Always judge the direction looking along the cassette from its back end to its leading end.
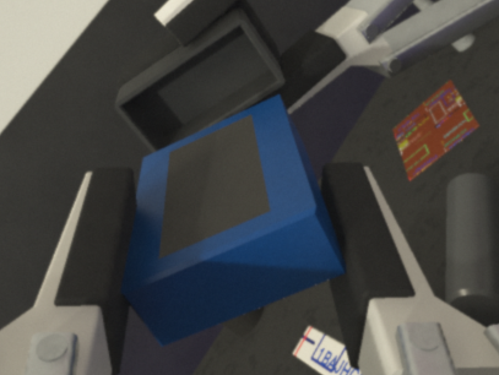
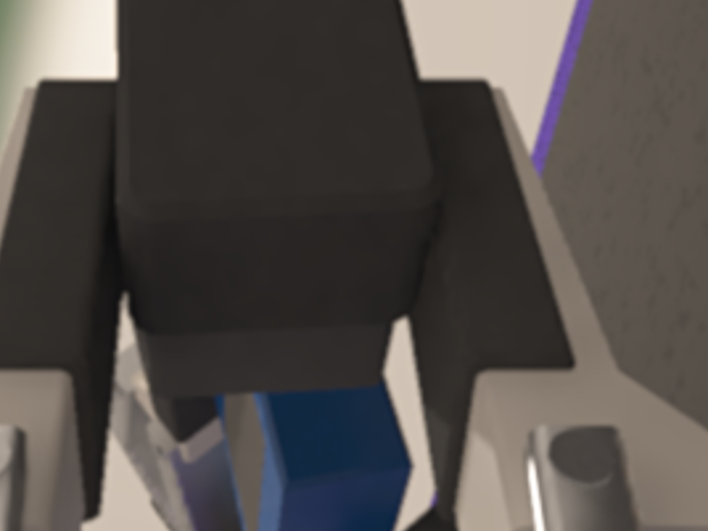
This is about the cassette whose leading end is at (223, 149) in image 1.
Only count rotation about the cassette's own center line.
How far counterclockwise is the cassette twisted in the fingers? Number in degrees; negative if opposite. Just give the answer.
26
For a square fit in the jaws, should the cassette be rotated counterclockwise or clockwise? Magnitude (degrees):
Clockwise, 26°
